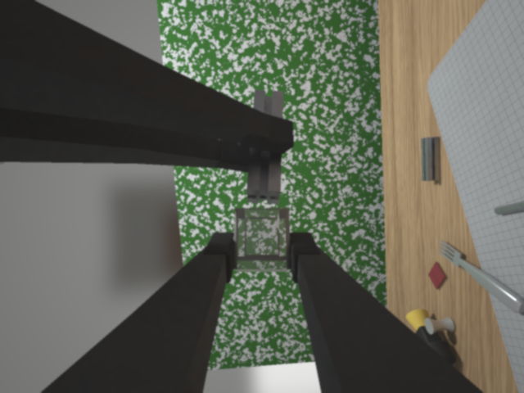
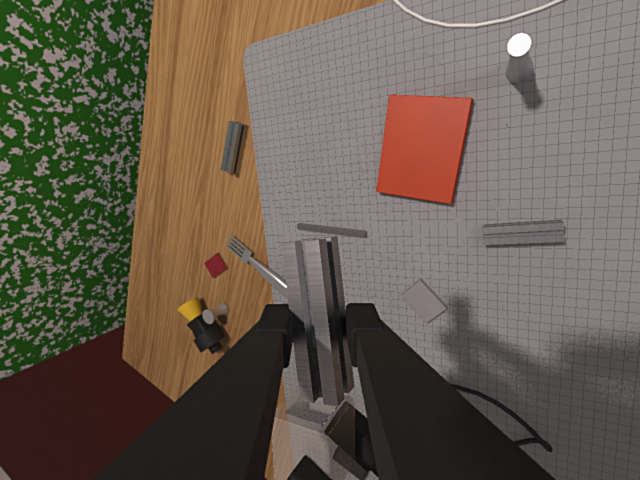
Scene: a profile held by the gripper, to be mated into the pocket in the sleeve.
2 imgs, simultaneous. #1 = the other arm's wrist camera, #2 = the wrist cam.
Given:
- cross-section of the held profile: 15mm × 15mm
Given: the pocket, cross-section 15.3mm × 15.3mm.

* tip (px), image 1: (263, 197)
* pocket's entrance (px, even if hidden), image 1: (261, 213)
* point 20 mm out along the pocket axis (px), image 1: (261, 174)
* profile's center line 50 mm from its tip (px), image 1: (267, 111)
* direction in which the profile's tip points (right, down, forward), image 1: [-0.05, 0.91, -0.40]
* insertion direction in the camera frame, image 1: [0.00, 0.96, -0.29]
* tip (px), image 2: (327, 393)
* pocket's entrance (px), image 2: (313, 406)
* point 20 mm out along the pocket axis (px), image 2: (311, 356)
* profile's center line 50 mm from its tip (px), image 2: (312, 259)
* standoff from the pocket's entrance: 6.4 mm
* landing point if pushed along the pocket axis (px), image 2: (328, 409)
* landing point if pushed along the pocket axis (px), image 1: (263, 210)
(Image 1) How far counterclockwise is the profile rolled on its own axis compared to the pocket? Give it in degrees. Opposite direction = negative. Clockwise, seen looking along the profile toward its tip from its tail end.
0.7
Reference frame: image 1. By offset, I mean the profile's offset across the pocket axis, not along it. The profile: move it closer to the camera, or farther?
Farther
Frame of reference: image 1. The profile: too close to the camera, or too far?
Too close
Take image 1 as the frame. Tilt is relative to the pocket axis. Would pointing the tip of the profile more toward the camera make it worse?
Yes
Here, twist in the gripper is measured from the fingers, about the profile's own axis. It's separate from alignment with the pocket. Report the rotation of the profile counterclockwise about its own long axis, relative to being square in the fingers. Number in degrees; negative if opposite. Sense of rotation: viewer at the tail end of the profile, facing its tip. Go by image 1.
-27.7
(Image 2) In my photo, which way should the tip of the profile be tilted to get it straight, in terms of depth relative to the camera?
Away from the camera
